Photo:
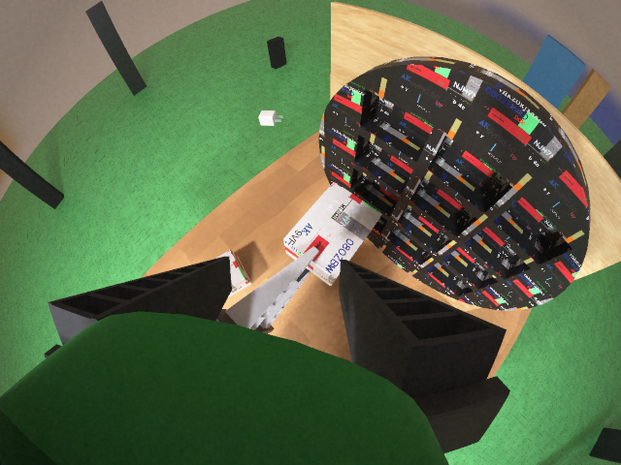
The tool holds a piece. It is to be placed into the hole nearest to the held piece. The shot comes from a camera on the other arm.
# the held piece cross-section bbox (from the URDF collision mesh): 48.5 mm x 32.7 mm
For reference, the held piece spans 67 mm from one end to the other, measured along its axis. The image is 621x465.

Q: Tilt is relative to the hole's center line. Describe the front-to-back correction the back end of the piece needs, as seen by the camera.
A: Leaning away from the camera
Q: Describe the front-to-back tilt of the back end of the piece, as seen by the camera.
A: Leaning toward the camera
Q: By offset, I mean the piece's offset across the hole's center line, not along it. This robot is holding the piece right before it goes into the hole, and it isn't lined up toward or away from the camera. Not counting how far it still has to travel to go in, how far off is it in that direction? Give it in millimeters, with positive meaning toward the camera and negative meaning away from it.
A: +9.4 mm
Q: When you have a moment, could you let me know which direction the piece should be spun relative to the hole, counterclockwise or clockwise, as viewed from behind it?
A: Counterclockwise
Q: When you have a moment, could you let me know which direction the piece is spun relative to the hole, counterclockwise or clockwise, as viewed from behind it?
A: Clockwise
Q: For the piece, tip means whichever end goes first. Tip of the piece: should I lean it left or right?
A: Right.
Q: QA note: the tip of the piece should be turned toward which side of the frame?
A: Right
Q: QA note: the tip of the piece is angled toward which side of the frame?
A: Left
